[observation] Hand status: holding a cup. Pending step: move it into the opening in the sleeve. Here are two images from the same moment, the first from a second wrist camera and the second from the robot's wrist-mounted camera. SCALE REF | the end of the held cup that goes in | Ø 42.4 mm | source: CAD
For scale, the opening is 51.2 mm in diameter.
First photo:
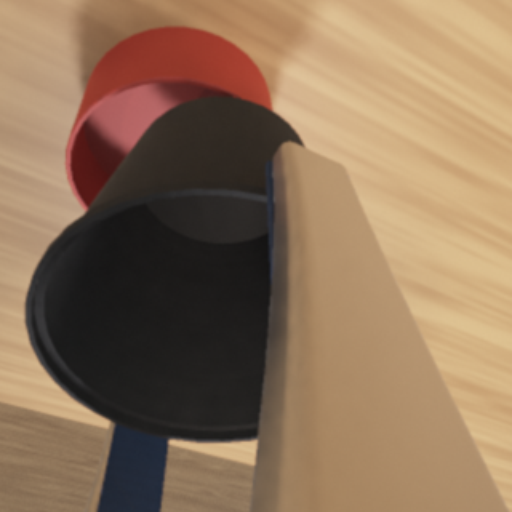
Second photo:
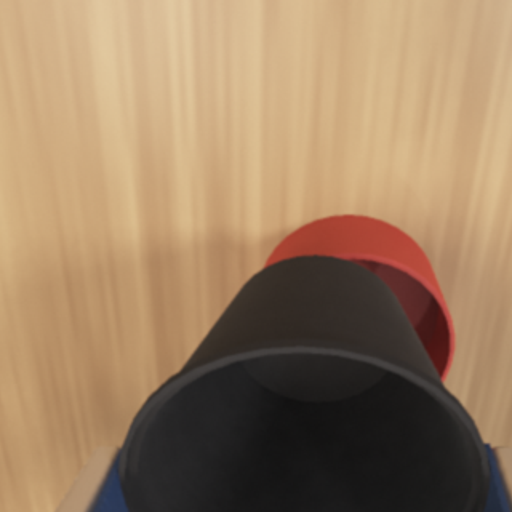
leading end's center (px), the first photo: (221, 175)
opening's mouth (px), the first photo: (175, 172)
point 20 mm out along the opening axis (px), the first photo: (171, 227)
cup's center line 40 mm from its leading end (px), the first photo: (213, 300)
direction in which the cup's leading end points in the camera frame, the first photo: [-0.01, -0.54, 0.84]
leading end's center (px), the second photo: (316, 334)
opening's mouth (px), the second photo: (351, 351)
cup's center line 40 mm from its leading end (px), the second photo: (308, 458)
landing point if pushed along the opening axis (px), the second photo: (317, 321)
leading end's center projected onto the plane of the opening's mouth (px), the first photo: (221, 160)
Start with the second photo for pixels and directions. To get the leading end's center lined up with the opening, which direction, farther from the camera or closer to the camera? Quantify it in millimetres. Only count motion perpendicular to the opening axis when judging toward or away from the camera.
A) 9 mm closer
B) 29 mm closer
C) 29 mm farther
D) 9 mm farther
D
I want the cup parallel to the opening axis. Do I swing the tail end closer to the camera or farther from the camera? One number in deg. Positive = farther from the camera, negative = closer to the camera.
-4
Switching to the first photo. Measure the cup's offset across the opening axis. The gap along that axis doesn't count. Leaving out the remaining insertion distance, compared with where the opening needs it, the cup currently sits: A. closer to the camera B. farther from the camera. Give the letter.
A
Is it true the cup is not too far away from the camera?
Yes
